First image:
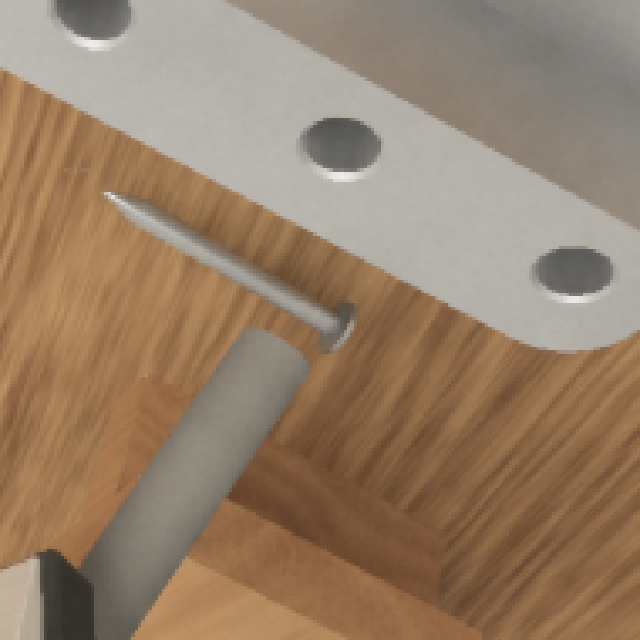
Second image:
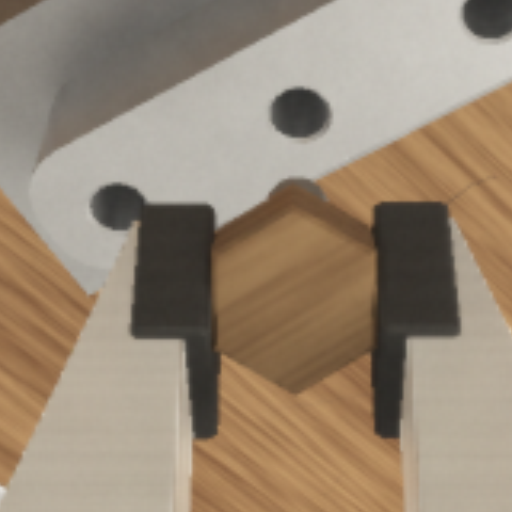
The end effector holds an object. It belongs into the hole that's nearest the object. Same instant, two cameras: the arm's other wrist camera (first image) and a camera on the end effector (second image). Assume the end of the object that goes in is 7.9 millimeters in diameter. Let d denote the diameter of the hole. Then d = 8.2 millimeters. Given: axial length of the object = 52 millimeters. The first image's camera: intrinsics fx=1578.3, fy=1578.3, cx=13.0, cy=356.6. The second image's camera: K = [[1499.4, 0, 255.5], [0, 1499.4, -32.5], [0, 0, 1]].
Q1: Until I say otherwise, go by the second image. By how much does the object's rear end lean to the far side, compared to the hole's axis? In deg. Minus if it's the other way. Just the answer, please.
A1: -26

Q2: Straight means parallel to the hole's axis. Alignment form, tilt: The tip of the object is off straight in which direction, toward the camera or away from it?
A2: The tip is off straight by 26° away from the camera.

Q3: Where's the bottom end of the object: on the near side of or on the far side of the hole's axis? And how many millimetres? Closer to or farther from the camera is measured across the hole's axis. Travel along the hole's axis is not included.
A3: 3.3 mm to the near side

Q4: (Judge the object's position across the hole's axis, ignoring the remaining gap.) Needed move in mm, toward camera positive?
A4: -3.3 mm
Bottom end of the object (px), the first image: (275, 352)
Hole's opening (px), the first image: (341, 149)
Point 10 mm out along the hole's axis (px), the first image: (328, 216)
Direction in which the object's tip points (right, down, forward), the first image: [0.57, -0.78, 0.27]
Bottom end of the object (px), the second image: (297, 208)
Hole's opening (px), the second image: (298, 115)
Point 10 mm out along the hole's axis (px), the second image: (299, 154)
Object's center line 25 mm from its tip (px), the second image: (295, 246)
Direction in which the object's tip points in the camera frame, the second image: [0.03, 0.00, 1.00]
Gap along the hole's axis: 27.4 mm
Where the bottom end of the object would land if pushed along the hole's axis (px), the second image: (296, 95)
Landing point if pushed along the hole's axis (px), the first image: (315, 158)
